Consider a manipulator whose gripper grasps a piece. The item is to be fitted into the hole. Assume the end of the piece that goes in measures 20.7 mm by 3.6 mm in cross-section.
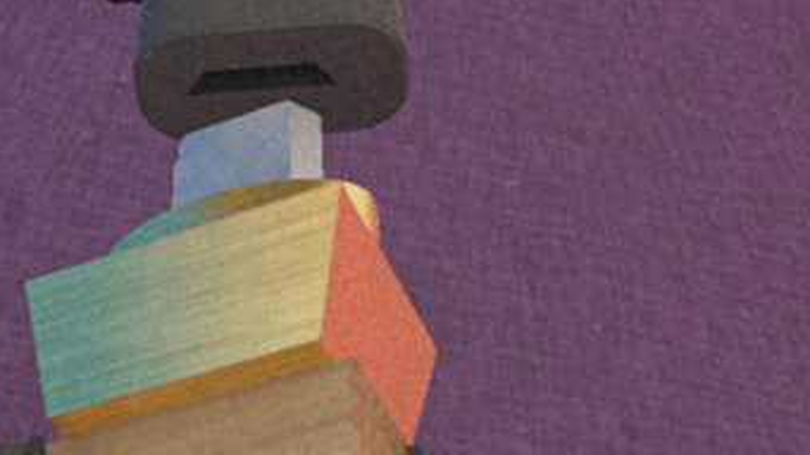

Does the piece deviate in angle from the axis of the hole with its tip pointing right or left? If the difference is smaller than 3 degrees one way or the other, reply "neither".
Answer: neither
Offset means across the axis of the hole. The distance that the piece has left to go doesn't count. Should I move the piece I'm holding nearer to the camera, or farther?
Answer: I should move it farther.
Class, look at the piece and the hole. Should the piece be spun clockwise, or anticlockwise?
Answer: clockwise
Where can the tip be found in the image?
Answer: [241, 127]
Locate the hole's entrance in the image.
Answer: [260, 78]
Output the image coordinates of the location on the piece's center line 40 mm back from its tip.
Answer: [229, 394]
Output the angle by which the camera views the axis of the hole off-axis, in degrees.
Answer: 38 degrees
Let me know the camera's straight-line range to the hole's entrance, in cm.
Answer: 18.8 cm
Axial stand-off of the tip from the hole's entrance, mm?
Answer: 12.8 mm
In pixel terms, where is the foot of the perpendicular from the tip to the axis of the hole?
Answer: [261, 141]
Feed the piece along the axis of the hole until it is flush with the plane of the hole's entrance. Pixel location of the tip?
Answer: [242, 65]
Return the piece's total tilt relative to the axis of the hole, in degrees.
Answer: 2 degrees
